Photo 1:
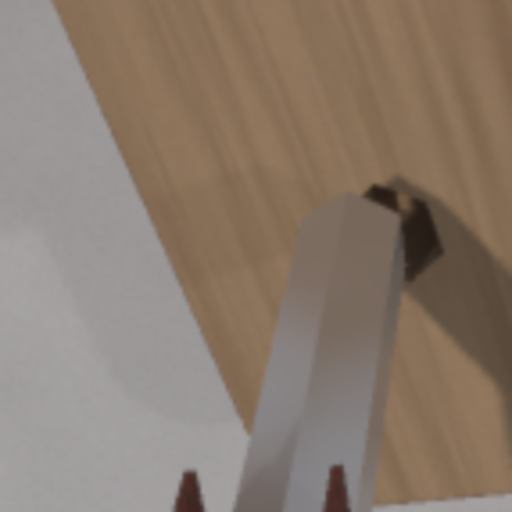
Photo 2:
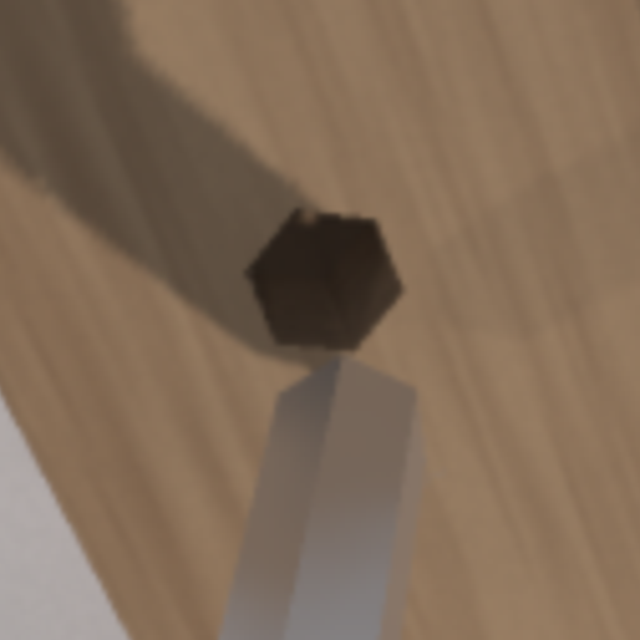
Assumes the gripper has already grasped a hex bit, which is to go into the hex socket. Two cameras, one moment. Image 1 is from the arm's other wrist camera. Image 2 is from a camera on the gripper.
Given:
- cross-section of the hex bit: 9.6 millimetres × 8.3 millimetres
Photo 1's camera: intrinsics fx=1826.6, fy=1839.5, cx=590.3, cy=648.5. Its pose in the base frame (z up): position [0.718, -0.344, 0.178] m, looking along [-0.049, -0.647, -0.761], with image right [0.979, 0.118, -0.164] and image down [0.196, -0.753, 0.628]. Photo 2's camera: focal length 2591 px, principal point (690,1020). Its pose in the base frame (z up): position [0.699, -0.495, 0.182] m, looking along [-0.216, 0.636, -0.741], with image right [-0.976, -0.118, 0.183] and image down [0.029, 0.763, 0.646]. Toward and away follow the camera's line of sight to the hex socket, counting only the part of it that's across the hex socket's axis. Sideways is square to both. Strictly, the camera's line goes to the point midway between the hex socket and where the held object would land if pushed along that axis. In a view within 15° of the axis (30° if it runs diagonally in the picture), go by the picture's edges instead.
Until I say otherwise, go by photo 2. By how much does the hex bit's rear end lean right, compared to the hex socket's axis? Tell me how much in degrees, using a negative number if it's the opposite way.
-15
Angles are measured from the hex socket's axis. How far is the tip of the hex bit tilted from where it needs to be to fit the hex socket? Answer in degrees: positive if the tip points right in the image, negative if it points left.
+15°
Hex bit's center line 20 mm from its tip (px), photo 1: (331,363)
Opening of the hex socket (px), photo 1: (392,234)
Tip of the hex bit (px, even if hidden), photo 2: (353,423)
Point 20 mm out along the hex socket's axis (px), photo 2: (383,425)
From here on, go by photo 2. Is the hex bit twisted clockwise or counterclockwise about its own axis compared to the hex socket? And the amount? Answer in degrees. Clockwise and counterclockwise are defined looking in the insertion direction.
14° clockwise
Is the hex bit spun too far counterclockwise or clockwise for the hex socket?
Clockwise
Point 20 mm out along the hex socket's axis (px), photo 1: (313,347)
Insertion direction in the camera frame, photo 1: [0.25, -0.64, 0.73]
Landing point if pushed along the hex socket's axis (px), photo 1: (392,186)
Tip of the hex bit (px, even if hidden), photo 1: (354,239)
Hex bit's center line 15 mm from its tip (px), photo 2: (329,550)
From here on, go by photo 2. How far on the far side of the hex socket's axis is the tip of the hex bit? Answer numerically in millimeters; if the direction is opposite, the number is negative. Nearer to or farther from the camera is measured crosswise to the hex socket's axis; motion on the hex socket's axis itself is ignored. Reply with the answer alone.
4.5
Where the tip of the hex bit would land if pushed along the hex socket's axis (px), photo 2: (326,354)
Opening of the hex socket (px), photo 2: (325,282)
